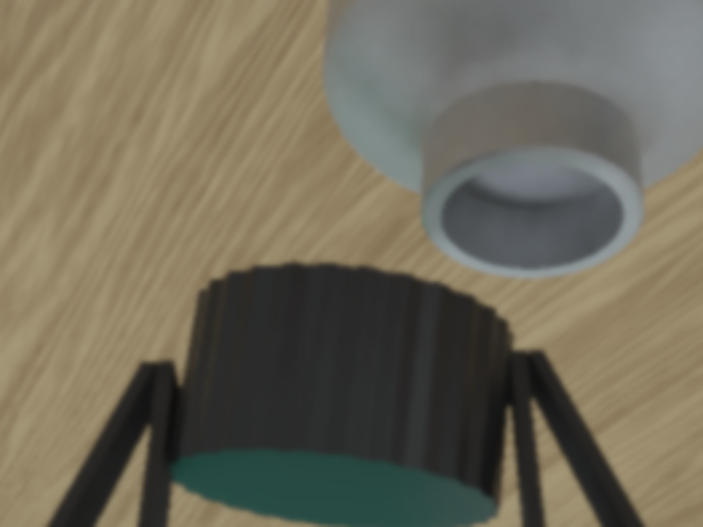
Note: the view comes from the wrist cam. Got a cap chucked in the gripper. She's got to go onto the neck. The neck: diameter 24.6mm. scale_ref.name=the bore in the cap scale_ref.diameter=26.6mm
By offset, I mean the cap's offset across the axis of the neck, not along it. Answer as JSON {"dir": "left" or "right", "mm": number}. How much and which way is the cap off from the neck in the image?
{"dir": "left", "mm": 18.2}
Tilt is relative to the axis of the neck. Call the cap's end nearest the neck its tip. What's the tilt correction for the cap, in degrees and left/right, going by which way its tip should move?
4.1° left
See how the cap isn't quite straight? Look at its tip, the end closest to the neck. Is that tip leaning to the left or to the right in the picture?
Right
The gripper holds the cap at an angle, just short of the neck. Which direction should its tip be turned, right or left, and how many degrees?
Left, 4.1 degrees
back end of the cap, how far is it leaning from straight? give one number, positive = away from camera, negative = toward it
+11.0°
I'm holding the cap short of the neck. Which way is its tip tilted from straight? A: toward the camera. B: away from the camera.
A
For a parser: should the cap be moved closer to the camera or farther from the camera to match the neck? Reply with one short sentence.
It should be moved farther from the camera.
